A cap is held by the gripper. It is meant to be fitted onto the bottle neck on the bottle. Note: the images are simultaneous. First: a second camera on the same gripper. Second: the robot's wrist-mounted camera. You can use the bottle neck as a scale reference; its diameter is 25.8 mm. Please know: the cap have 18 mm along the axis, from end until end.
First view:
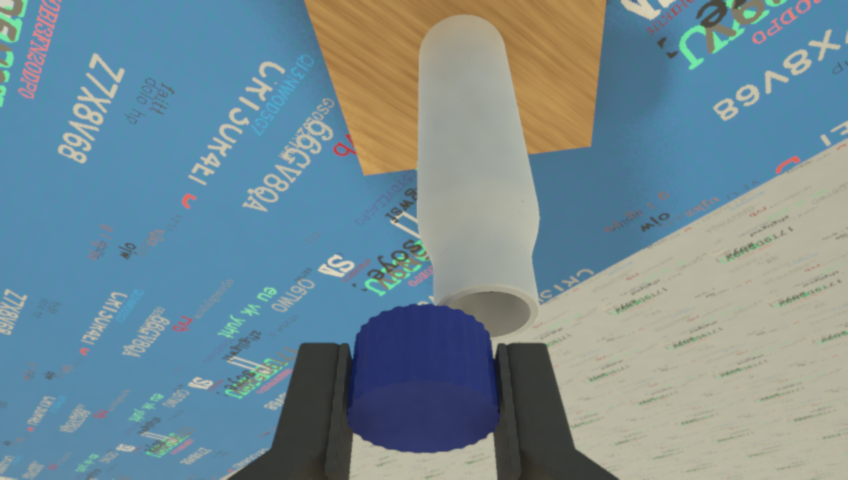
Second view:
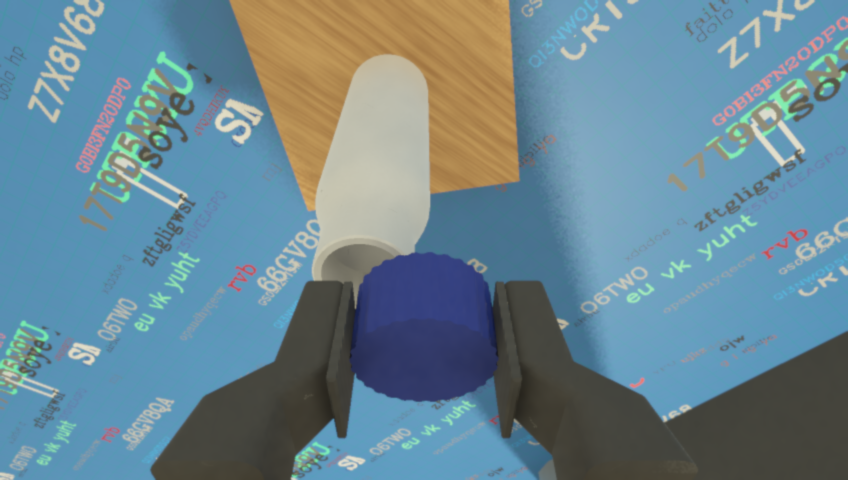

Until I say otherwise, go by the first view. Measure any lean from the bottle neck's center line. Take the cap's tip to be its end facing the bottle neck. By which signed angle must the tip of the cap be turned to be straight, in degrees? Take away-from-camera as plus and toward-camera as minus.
-5.5°
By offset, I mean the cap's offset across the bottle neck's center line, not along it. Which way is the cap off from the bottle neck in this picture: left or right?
left
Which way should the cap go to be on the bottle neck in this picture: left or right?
right
